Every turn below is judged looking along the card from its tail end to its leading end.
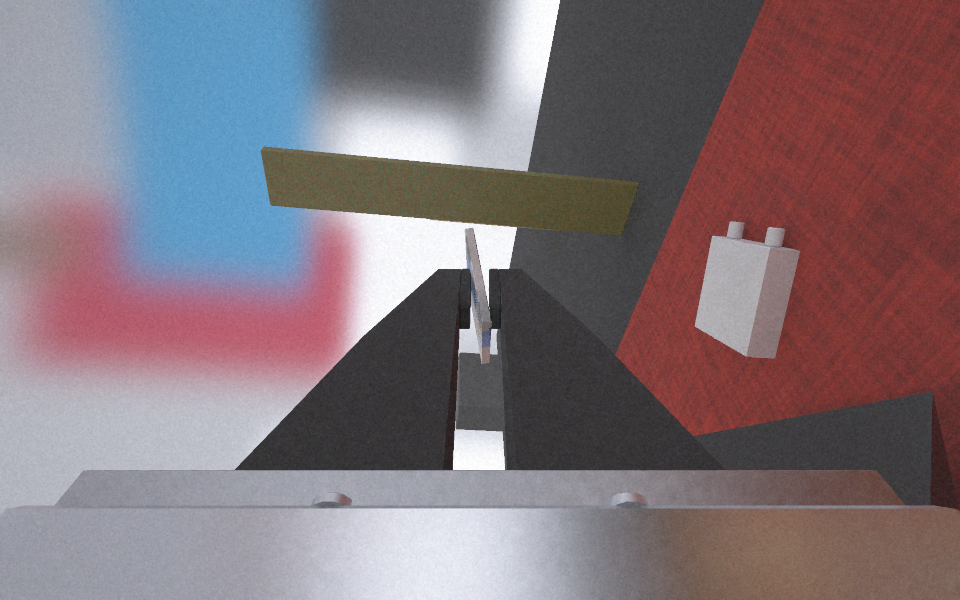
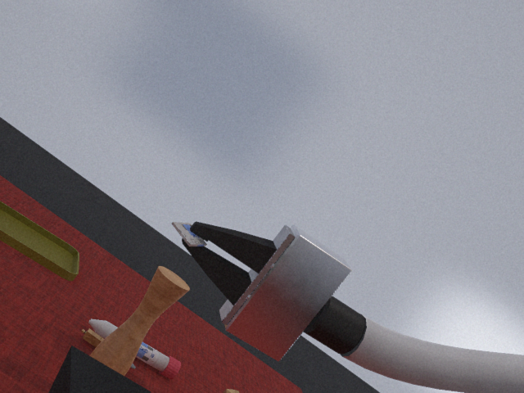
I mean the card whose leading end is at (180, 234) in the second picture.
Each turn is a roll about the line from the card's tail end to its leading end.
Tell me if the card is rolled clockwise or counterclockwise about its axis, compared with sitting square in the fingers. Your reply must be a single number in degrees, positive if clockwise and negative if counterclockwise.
-10

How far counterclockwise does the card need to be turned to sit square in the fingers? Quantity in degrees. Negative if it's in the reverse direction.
-10

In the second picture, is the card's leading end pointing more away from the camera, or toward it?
toward
